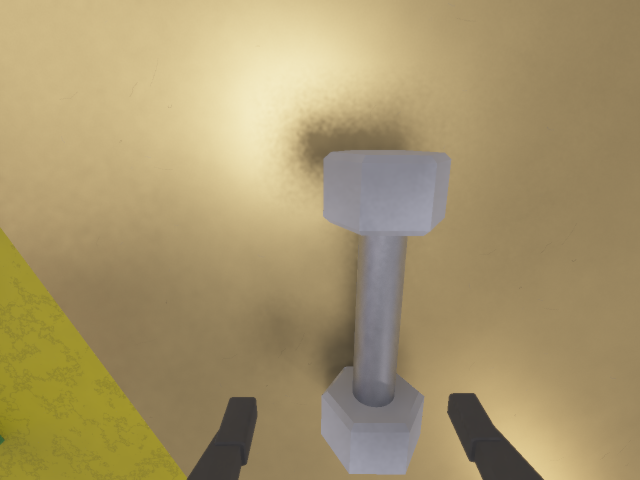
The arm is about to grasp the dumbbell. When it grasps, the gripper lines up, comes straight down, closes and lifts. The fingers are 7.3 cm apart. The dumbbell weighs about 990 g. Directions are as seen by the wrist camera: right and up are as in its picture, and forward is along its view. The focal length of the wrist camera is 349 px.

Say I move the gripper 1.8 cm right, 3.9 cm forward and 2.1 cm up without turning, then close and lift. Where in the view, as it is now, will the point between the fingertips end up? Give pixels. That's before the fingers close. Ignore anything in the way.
(381, 325)

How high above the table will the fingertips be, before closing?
4.0 cm

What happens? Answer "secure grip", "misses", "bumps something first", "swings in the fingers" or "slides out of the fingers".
misses

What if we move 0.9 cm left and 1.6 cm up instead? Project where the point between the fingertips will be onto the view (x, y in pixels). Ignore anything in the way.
(327, 363)

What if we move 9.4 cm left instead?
(106, 405)

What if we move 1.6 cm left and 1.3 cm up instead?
(311, 371)

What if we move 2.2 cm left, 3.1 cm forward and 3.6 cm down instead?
(299, 450)

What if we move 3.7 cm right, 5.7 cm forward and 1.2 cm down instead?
(410, 378)
